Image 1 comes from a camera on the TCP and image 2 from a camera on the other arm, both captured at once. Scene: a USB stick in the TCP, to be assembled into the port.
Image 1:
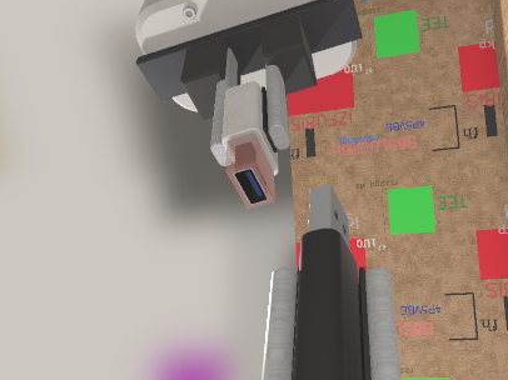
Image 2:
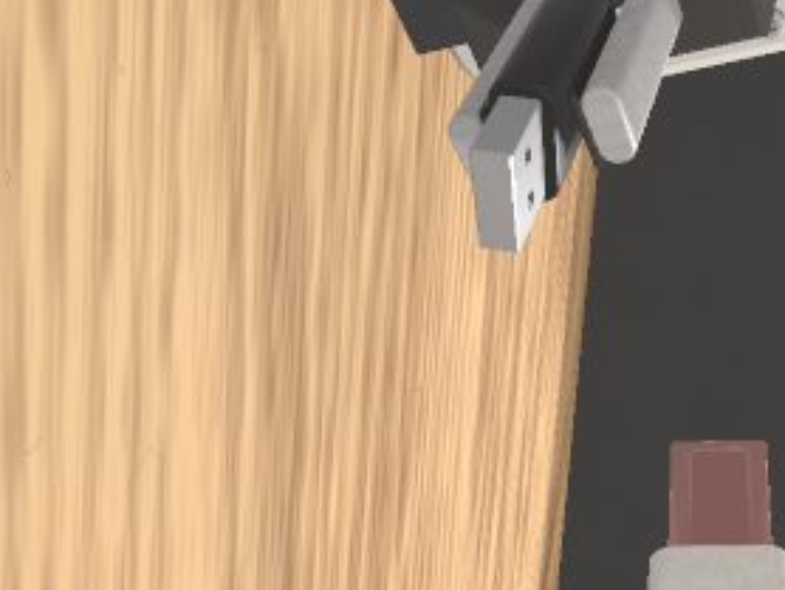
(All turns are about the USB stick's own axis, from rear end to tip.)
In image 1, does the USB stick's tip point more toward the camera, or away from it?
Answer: Away
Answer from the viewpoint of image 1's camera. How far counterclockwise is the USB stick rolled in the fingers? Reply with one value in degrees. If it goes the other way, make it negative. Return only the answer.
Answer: 19
